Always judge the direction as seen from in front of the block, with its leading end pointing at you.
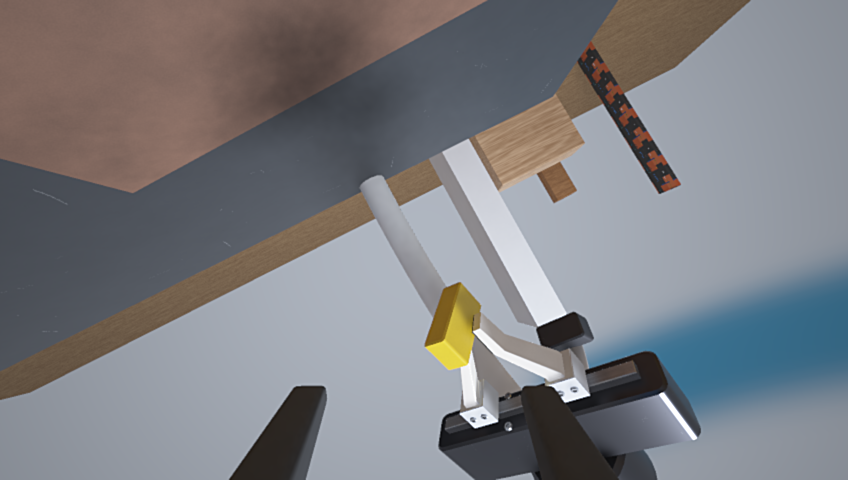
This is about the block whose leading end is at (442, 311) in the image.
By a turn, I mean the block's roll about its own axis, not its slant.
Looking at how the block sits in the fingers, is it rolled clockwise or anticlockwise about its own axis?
Clockwise
